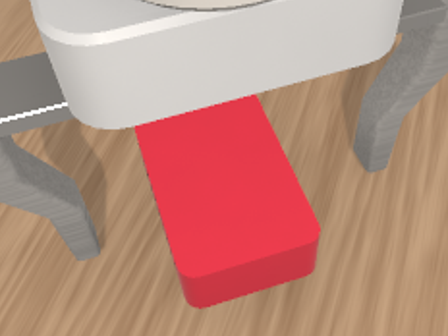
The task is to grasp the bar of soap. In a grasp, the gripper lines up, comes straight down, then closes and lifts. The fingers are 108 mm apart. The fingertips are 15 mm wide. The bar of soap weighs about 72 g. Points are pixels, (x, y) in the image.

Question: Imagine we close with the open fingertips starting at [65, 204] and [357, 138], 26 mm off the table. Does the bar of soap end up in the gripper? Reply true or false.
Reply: false
